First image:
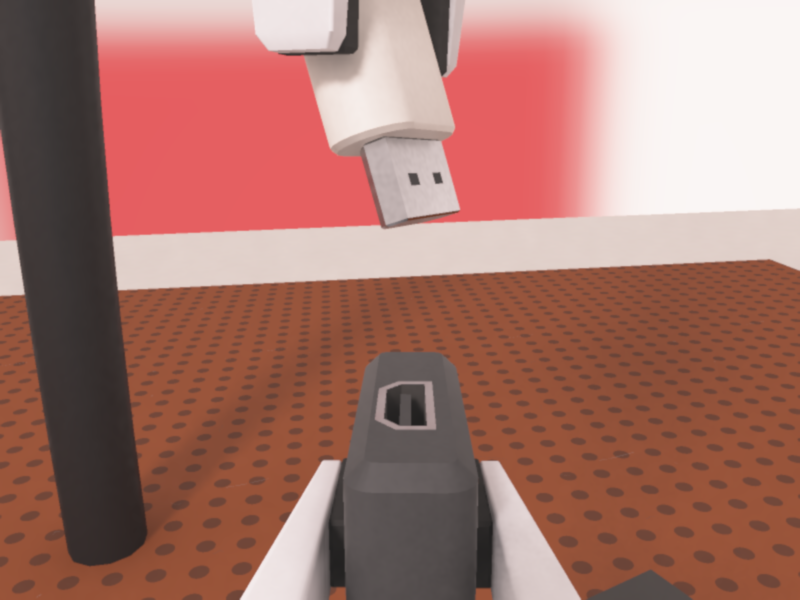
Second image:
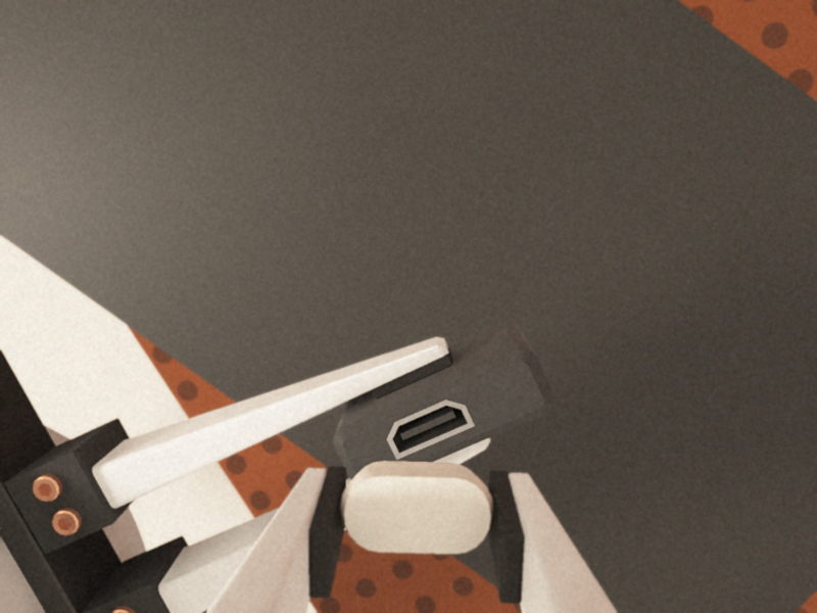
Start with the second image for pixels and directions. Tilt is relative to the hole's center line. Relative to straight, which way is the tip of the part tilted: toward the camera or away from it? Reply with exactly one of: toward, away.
away
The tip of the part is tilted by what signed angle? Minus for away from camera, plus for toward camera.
-18°
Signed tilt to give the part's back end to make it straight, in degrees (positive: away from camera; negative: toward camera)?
+18°
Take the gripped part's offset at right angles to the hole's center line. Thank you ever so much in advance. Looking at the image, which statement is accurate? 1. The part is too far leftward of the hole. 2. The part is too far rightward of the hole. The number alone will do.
1
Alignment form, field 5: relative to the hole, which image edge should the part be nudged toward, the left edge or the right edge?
Right edge
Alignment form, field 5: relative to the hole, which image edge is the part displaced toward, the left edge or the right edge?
Left edge
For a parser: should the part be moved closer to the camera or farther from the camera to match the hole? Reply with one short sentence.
It should be moved closer to the camera.
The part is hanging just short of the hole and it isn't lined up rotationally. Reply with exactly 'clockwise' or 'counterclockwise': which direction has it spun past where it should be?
clockwise
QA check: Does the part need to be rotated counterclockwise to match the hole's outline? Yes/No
Yes
